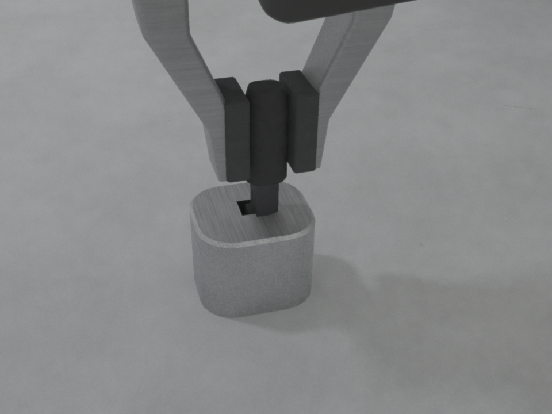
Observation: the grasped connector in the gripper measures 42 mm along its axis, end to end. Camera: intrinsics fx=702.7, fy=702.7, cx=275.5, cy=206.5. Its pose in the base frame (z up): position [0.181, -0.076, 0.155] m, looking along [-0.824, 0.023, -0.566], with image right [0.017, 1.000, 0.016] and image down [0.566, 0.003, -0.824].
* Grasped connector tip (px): x=264, y=208
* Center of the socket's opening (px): x=250, y=206
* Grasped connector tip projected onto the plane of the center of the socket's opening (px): x=264, y=209
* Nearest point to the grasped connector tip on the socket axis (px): x=250, y=206
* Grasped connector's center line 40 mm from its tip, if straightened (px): x=265, y=92
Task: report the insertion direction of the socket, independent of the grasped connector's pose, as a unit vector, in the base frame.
[0.00, 0.00, -1.00]
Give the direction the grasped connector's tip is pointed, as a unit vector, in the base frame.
[0.00, 0.00, -1.00]
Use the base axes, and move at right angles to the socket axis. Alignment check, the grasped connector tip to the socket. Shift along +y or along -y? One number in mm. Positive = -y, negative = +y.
4.4
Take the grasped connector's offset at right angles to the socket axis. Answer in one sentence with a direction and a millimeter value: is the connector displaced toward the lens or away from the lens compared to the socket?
It is displaced 1.3 mm toward the lens.
